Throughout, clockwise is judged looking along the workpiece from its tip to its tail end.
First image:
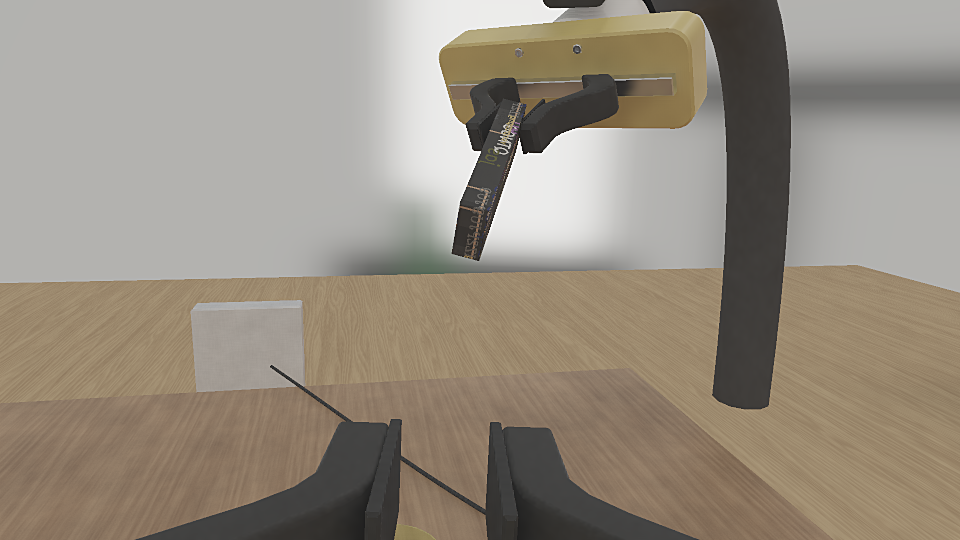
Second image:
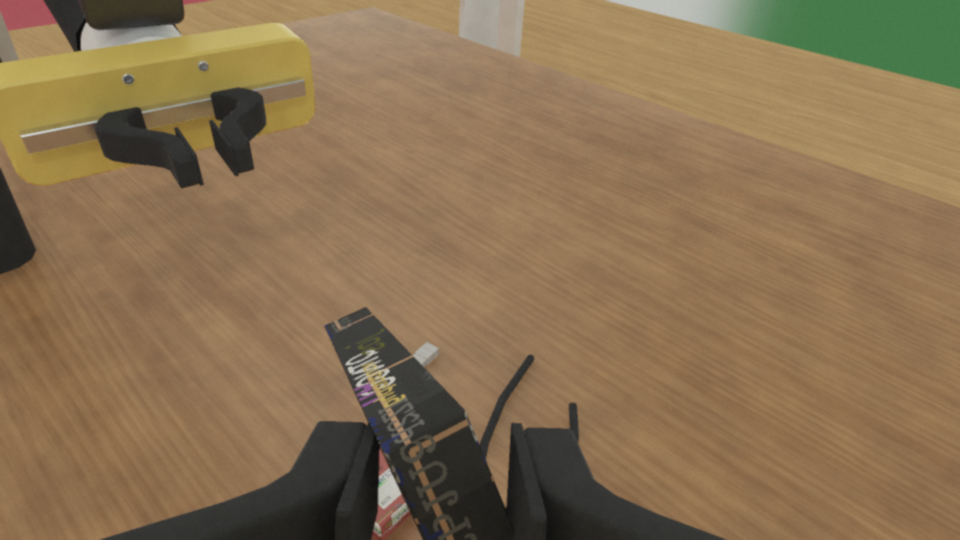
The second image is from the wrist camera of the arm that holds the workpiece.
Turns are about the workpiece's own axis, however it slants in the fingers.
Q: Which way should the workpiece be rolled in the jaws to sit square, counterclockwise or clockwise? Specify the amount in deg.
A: 25° counterclockwise
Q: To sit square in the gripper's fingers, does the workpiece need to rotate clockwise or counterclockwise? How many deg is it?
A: 25° counterclockwise
